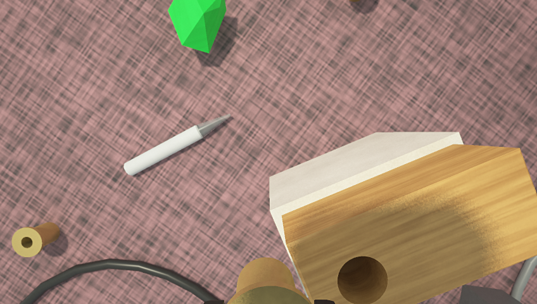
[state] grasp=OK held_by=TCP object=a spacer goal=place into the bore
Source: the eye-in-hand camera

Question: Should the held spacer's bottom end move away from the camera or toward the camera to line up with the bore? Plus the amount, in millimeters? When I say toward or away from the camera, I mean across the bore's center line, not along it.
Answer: 12.6 mm away
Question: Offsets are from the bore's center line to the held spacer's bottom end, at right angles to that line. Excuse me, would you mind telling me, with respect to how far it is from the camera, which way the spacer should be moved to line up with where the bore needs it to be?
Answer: Farther from the camera
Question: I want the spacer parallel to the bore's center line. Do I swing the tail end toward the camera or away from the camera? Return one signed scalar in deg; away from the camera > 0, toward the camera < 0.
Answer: 1
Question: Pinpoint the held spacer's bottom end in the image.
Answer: (265, 285)
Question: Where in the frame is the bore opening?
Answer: (362, 280)
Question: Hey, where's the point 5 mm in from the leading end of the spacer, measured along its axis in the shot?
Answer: (266, 295)
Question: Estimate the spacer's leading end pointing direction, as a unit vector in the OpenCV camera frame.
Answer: [-0.04, -0.04, 1.00]
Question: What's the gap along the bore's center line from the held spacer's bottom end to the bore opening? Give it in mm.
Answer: 11.9 mm
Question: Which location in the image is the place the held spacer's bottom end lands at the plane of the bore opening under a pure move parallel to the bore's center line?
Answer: (266, 264)
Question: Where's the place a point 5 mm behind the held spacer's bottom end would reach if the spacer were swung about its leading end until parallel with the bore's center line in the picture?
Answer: (265, 296)
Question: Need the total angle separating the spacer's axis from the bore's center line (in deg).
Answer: 3
